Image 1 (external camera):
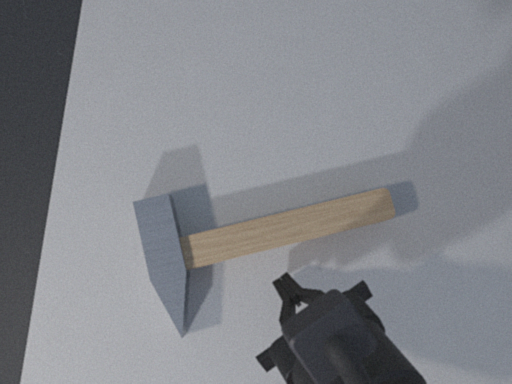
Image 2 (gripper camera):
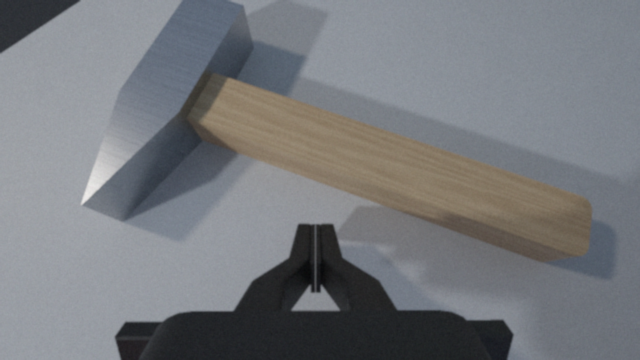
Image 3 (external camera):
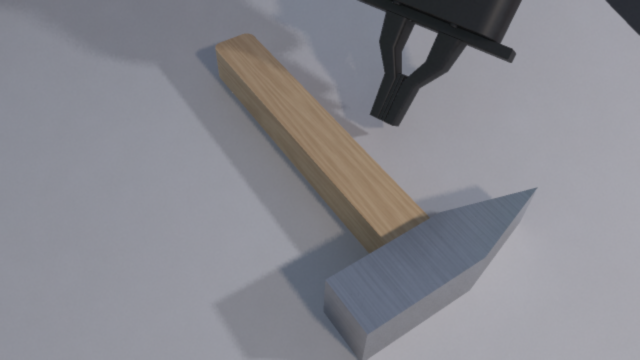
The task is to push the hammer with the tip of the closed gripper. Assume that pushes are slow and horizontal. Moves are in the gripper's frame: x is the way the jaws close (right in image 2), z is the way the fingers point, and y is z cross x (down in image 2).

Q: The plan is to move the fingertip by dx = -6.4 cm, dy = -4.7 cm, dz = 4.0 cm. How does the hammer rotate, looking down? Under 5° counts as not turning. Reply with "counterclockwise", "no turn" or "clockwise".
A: no turn
